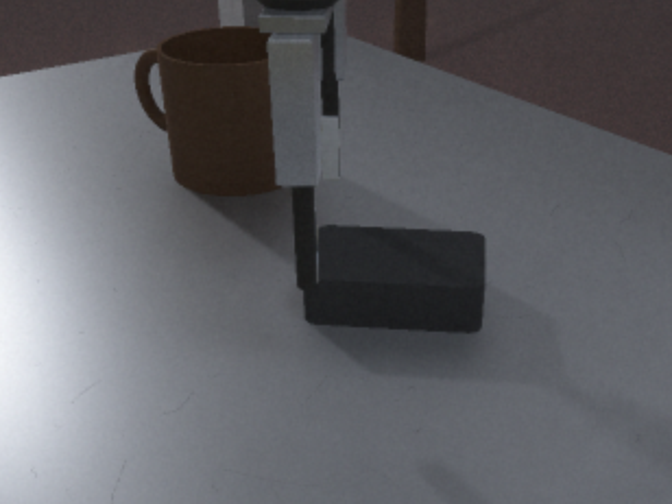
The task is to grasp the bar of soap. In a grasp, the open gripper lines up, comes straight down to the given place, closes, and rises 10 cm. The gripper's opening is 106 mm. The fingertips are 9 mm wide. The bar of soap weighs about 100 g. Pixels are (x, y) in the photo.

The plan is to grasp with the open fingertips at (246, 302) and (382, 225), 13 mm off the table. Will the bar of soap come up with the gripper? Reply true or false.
false
